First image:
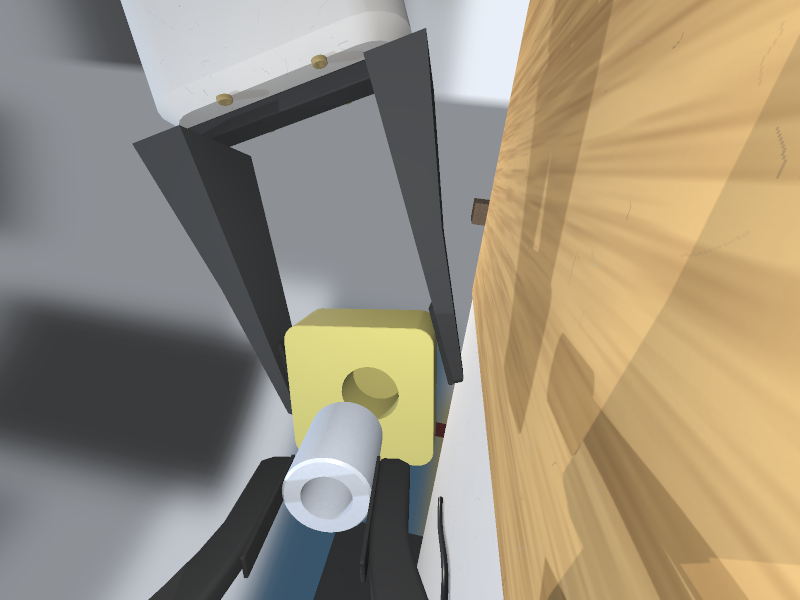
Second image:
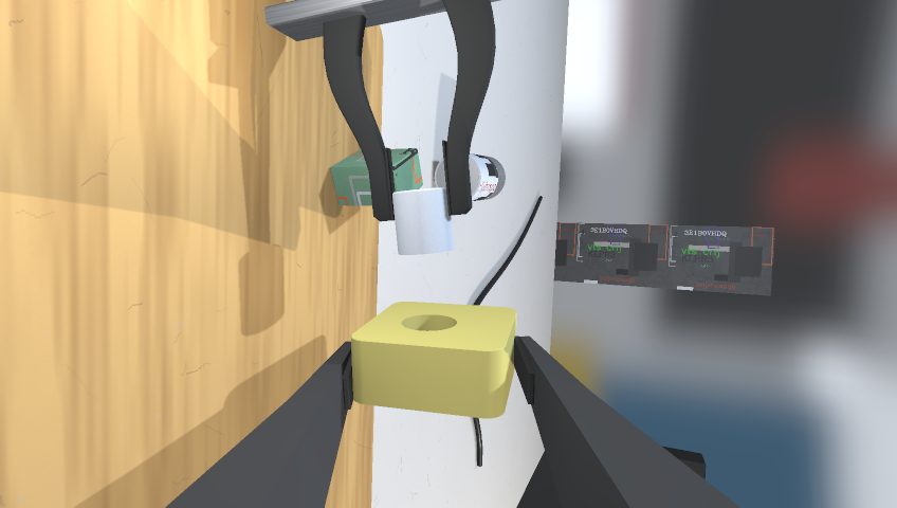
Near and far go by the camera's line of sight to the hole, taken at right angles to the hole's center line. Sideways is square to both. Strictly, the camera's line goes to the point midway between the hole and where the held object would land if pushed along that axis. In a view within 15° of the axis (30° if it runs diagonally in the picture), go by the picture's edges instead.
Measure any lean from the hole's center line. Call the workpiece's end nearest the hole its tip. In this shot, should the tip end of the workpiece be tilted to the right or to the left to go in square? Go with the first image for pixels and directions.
It should be tilted to the right.
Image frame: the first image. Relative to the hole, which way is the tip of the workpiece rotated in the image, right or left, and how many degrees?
Left, 6 degrees
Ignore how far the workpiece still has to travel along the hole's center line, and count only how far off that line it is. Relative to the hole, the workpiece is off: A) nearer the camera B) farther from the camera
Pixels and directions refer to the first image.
A
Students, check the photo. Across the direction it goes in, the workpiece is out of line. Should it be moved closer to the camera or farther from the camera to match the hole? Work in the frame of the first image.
Farther
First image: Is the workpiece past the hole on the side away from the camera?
No
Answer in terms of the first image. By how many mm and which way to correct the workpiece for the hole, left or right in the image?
1 mm right
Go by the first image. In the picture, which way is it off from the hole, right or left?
left
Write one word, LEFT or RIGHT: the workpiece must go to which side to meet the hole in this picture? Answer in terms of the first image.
RIGHT
